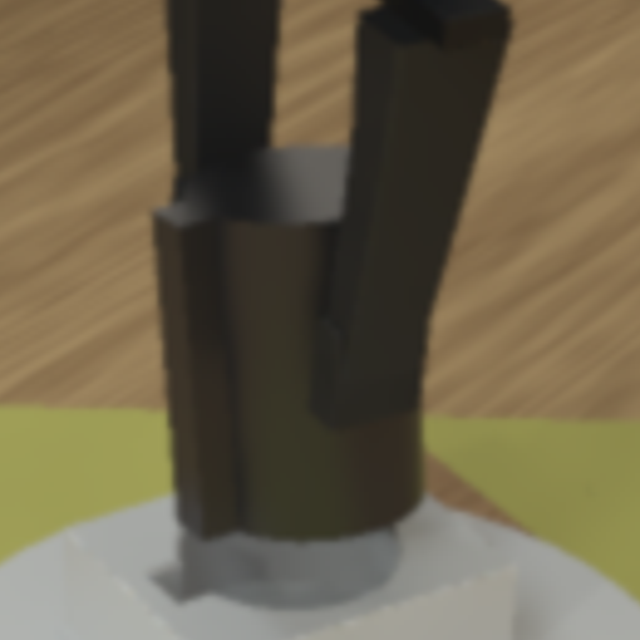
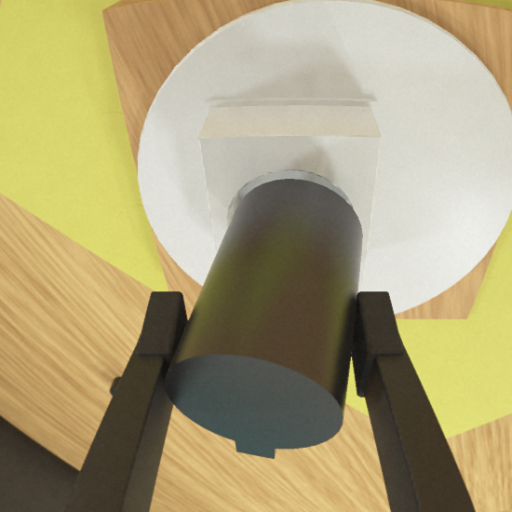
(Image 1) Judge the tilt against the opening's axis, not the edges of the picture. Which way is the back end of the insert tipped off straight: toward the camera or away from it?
The back end is tipped away from the camera.
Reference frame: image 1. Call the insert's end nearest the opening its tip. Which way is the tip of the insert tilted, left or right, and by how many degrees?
Right, 5 degrees
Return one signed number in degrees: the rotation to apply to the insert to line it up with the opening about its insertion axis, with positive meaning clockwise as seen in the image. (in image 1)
-2
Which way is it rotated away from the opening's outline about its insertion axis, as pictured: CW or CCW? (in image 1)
CW
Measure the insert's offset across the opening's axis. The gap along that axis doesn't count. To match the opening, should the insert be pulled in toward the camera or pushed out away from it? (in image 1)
Pulled in
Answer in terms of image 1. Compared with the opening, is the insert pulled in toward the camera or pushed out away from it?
Pushed out
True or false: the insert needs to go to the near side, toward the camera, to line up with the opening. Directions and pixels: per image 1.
True
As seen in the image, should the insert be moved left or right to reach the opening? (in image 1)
Left
